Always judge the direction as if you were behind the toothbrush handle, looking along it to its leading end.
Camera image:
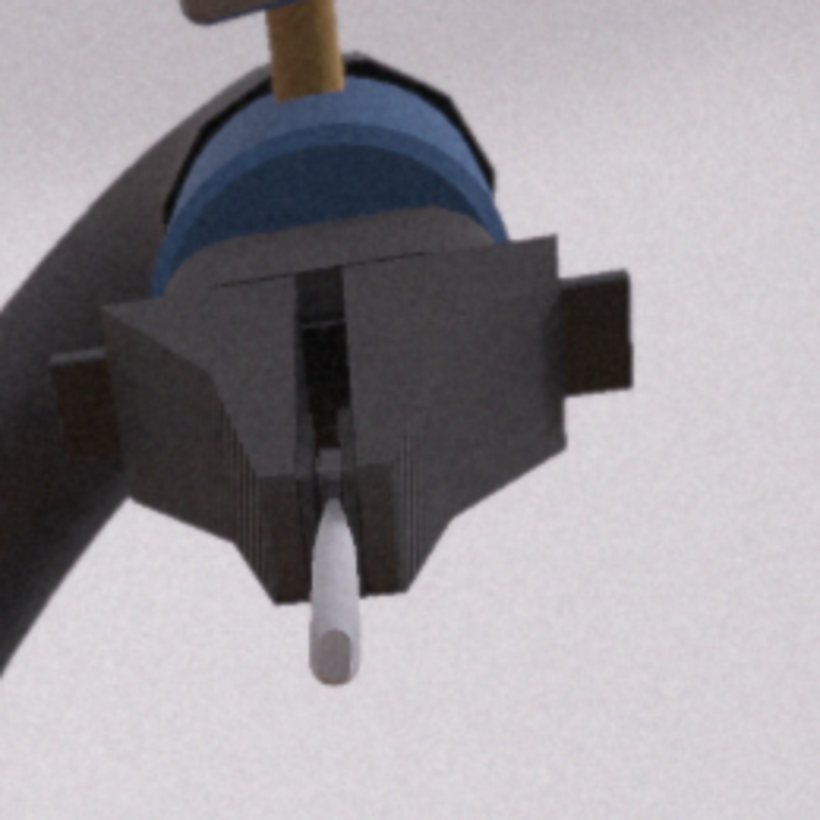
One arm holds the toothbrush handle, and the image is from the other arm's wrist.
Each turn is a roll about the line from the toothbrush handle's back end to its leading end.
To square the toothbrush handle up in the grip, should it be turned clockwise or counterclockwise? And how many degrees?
Clockwise, 6 deg
